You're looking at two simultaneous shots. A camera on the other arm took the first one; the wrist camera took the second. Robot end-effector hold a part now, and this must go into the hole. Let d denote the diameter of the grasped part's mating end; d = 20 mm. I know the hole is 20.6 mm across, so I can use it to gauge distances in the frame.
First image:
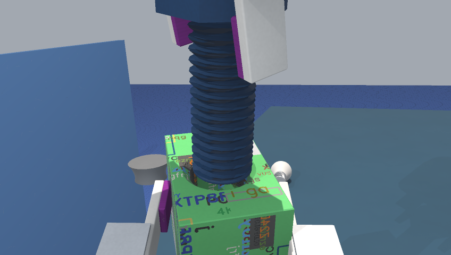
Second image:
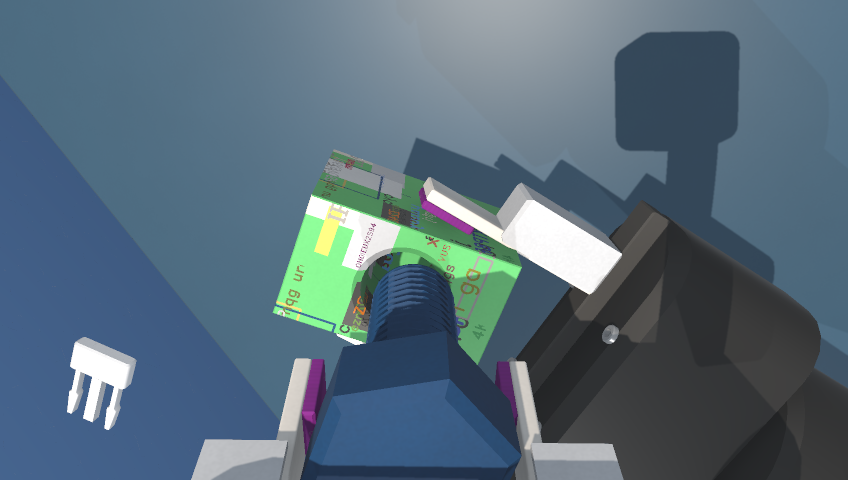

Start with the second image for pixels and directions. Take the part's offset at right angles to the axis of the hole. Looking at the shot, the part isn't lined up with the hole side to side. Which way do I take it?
Left
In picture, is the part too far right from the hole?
Yes
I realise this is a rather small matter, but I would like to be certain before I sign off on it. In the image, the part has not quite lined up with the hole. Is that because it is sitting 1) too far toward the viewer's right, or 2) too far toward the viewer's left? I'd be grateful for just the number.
1
